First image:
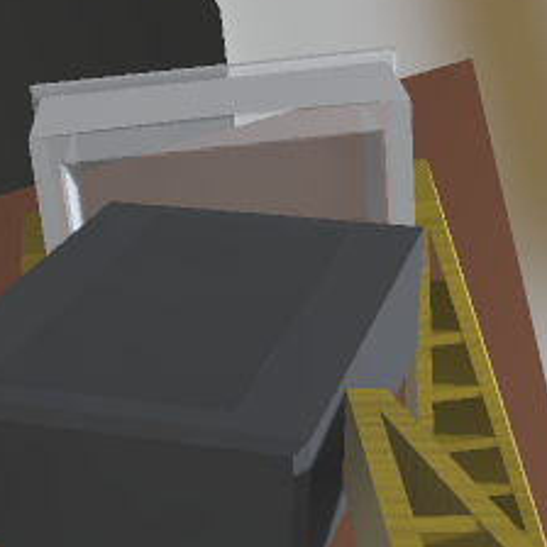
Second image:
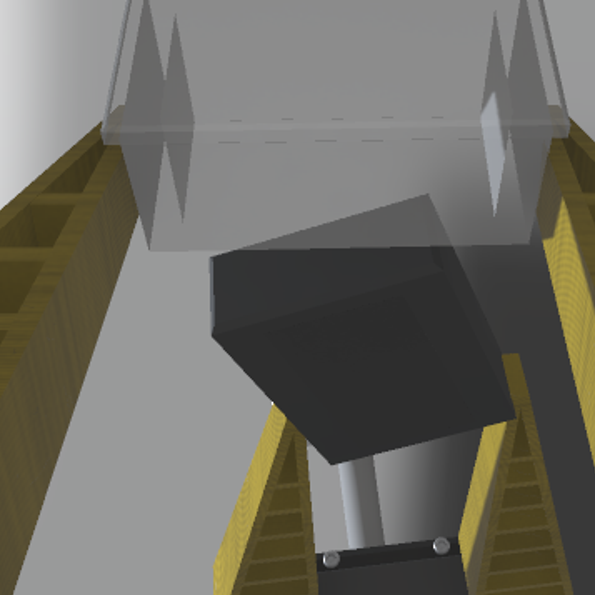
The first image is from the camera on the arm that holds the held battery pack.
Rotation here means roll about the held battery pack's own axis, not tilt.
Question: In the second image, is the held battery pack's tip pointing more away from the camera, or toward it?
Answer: Toward
